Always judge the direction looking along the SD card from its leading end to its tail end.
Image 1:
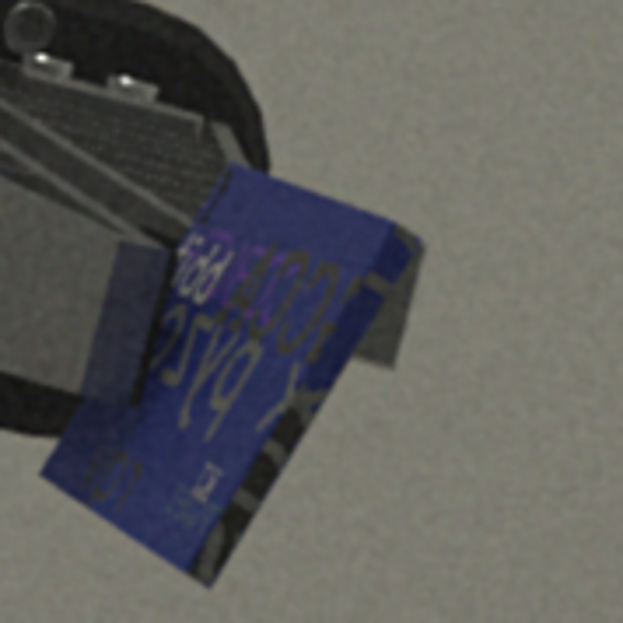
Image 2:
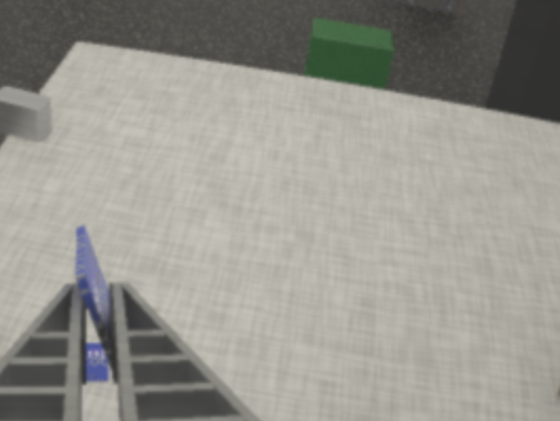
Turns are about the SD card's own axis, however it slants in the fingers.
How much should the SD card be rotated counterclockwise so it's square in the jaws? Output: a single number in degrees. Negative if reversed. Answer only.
+18
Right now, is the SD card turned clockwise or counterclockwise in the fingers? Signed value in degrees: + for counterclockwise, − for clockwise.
-18
